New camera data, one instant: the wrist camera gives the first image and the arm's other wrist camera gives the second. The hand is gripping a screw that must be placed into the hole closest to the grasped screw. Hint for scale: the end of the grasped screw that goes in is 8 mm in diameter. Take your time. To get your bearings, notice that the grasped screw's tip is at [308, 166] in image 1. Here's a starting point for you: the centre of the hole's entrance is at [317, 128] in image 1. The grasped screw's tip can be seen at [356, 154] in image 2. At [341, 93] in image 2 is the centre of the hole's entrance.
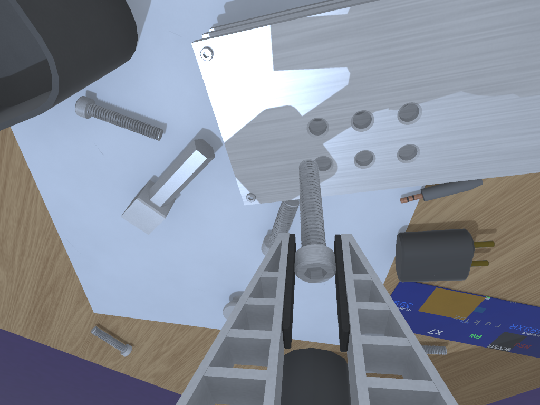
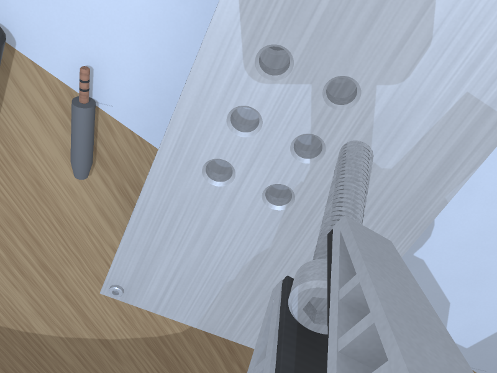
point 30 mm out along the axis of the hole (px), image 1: [318, 159]
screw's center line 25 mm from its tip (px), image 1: [311, 211]
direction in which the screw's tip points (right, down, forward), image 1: [0.04, -0.71, 0.70]
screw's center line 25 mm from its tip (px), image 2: [342, 219]
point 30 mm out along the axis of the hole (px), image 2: [344, 152]
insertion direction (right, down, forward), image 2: [0.10, -0.60, 0.79]
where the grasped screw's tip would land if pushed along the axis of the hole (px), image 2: [350, 82]
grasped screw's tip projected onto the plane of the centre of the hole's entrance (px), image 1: [309, 128]
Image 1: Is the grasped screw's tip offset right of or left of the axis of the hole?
left
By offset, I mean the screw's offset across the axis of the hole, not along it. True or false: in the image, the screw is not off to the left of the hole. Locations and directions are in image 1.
False
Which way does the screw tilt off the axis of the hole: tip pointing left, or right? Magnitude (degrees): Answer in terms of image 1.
3° left
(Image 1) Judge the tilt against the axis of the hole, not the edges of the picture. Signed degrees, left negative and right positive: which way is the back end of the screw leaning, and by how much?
+3°
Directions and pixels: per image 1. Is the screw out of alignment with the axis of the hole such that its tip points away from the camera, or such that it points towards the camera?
towards
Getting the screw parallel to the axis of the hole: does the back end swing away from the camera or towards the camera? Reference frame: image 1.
towards
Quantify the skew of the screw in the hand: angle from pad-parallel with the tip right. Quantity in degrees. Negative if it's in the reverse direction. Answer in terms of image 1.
-3
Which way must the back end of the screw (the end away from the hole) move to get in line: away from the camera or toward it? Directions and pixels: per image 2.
Away from the camera
